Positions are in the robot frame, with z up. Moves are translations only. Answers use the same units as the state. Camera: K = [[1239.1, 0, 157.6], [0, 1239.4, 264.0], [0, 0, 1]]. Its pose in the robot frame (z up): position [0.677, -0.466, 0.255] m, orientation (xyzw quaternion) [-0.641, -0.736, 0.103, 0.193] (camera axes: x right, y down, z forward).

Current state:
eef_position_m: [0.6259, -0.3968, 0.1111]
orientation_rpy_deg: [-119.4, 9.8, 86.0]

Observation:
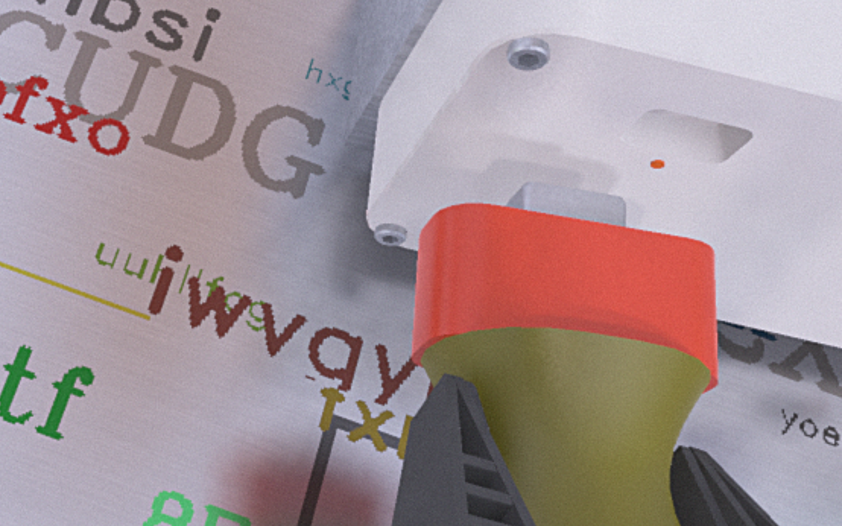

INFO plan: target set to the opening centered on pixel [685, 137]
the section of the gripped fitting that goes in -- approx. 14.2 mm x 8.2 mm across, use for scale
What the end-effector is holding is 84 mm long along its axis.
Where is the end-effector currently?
[0.6259, -0.3968, 0.1111]
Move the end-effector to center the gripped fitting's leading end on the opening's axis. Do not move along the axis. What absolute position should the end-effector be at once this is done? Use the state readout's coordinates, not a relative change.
[0.6272, -0.3779, 0.1086]
